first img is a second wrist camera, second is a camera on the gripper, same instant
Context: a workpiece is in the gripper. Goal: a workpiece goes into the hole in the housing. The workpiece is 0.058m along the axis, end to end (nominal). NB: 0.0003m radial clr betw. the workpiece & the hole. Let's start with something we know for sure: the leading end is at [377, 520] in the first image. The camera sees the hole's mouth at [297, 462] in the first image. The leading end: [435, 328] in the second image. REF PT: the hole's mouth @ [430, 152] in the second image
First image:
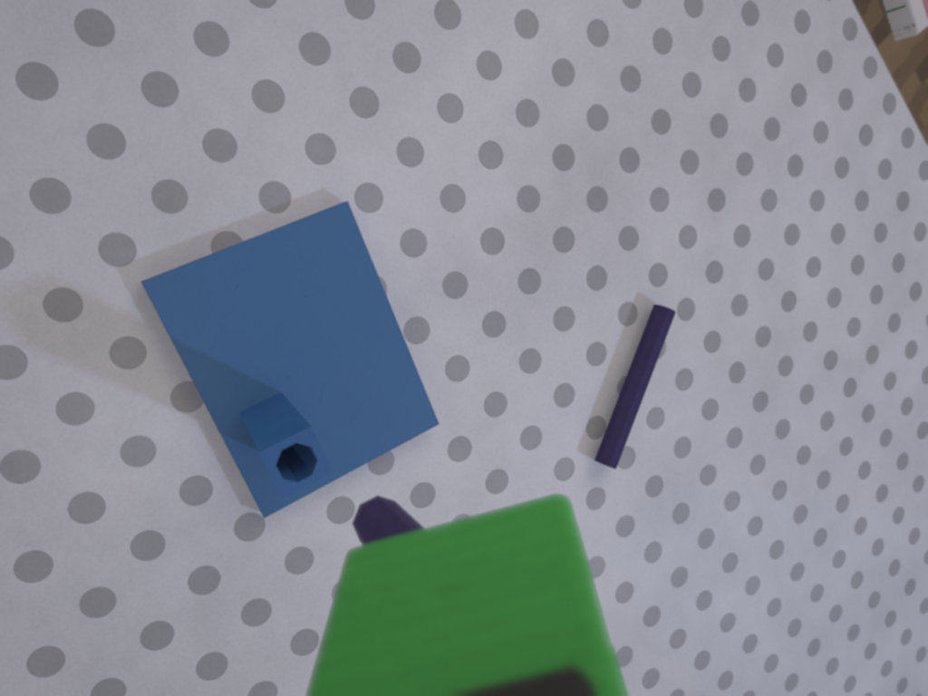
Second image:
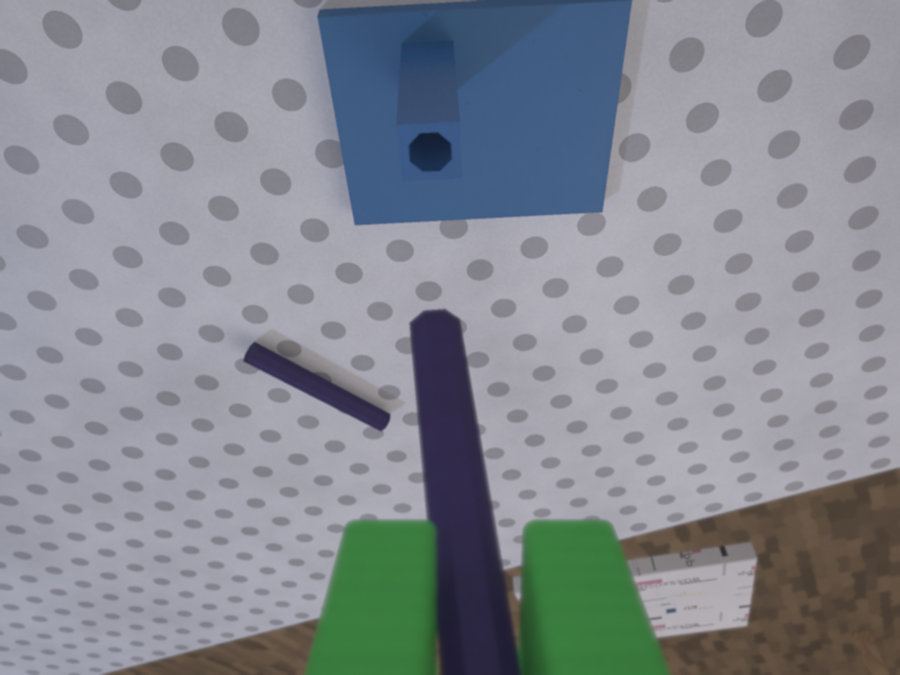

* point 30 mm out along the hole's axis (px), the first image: [327, 509]
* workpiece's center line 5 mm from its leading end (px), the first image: [385, 529]
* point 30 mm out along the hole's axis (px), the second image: [431, 245]
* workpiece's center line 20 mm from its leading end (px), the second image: [448, 432]
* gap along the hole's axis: 43.5 mm
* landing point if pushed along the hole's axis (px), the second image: [432, 178]
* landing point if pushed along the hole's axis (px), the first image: [320, 450]

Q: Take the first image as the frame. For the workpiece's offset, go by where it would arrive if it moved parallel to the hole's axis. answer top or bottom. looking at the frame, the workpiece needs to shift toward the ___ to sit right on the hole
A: bottom

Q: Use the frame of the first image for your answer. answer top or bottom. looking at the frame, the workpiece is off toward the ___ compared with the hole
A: top

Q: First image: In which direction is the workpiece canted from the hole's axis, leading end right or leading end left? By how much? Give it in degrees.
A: 2° right

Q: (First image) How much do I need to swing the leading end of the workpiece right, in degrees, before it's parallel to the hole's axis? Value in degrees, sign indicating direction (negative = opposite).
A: -2

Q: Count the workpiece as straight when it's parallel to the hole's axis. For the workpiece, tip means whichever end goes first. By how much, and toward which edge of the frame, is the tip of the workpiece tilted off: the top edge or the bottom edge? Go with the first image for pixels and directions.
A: 4° toward the bottom edge

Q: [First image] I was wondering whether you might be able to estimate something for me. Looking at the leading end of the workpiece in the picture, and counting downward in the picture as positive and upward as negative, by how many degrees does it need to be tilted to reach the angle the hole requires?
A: -4°
